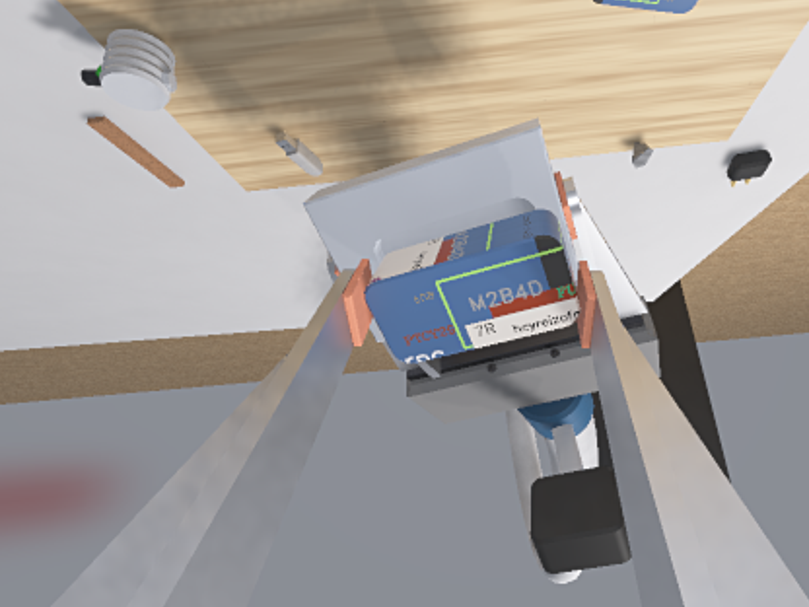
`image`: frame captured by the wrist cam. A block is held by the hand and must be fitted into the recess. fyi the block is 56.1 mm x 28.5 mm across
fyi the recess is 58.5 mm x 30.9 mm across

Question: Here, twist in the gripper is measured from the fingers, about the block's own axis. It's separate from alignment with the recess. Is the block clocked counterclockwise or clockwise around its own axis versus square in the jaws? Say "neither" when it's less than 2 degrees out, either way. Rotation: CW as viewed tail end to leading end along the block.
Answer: counterclockwise
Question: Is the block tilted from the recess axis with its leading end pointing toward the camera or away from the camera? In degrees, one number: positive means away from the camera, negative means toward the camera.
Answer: -0.1
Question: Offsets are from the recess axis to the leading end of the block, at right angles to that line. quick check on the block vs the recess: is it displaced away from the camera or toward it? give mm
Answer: toward the camera, 5.8 mm
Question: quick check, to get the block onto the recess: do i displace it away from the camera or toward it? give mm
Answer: away from the camera, 5.8 mm
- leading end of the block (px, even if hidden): (478, 271)
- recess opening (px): (462, 257)
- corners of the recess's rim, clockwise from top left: (368, 241), (530, 192), (555, 274), (403, 314)
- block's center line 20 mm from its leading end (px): (471, 304)
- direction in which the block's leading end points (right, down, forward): [0.04, -0.48, 0.88]
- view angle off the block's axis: 27.4 degrees
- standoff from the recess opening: 18.8 mm
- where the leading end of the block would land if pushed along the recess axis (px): (482, 246)
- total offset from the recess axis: 8.2 mm
